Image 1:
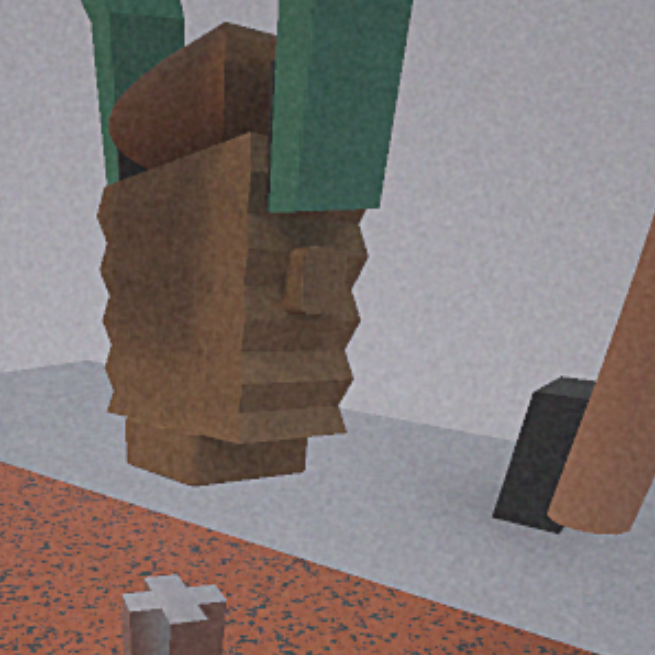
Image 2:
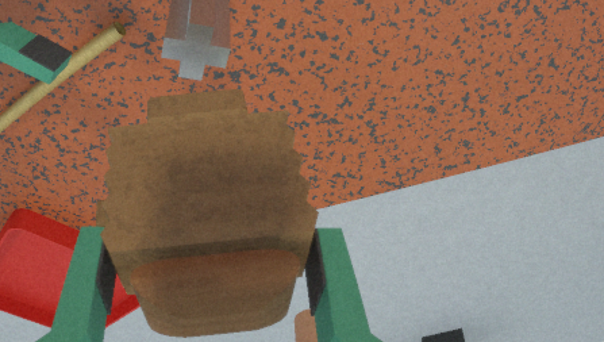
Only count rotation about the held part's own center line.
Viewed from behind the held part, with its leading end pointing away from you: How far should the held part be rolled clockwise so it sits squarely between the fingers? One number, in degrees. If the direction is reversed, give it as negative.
2
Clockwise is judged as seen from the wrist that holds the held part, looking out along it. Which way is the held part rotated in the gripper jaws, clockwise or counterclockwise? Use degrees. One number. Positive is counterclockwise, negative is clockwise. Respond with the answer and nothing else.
2
